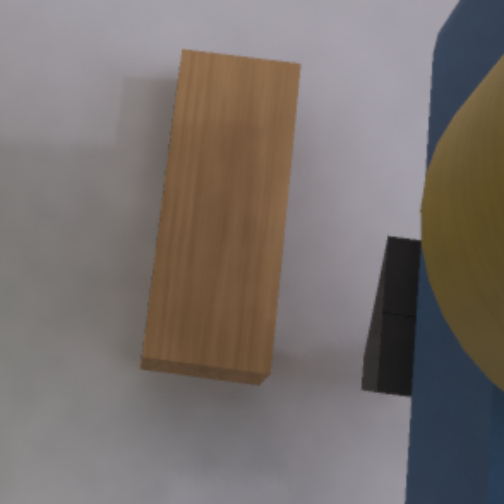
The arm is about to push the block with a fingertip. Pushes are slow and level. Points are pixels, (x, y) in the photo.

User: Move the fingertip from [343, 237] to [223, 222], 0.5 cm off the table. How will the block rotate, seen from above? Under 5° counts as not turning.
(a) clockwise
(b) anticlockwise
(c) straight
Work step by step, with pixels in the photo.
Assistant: In the photo, it goes mostly left.
The center of mass is at [220, 216]. Projected to the push's height, it's at [218, 221].
The push's line passes through the center of mass.
Pushing left, through the center of mass, slides it with almost no turn.
Answer: c
